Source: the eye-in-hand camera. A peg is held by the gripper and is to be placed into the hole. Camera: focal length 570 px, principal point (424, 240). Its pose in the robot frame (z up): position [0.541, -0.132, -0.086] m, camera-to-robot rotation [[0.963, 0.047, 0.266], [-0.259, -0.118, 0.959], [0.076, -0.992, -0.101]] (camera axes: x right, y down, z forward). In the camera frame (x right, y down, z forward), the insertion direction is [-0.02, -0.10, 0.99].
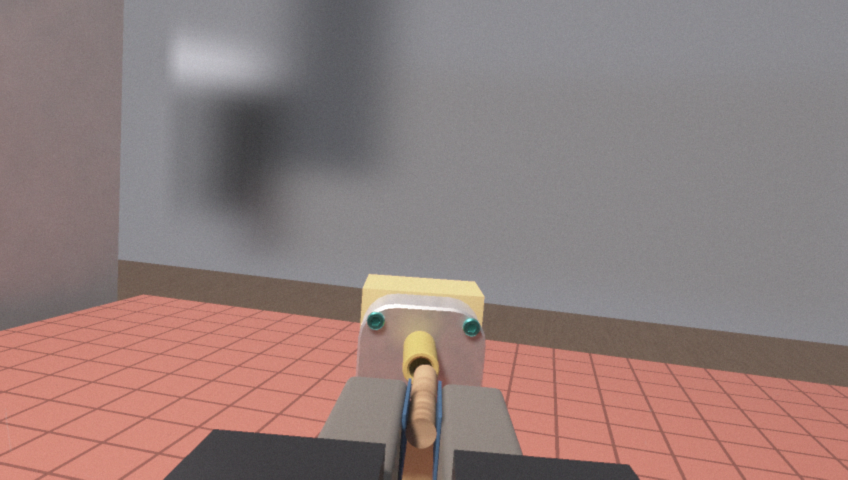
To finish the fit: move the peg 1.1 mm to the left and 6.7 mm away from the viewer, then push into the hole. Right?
Not yet. Swing the peg's tail end 3° to the right and 3° away from the viewer, pivoting on its tip. Then make that move, and push it straight in.
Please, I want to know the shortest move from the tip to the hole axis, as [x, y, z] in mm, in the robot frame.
[-0.1, 0.0, -6.8]
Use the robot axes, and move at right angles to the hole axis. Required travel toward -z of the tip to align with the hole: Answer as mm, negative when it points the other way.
6.8
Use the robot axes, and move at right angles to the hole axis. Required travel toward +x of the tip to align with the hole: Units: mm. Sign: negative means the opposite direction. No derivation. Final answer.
-0.1
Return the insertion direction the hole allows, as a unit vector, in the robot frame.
[0.24, 0.97, 0.00]
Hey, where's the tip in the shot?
(425, 376)
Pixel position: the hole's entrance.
(420, 369)
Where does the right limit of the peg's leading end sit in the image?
(436, 375)
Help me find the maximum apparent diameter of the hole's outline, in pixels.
24
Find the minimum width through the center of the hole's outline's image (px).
23
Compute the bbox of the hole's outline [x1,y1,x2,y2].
[409, 358, 432, 381]
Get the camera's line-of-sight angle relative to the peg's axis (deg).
17
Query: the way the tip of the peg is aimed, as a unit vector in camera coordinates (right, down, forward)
[0.03, -0.06, 1.00]
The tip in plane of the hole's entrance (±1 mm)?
No
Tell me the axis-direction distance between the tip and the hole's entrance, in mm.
24.6
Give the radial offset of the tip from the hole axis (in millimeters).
6.8
